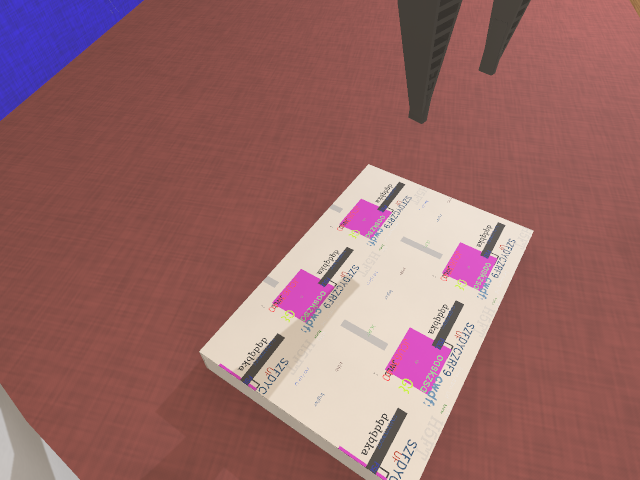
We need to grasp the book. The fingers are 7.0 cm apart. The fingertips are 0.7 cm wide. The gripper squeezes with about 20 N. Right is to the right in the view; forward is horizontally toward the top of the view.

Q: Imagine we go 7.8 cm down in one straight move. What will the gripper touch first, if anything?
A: Nothing
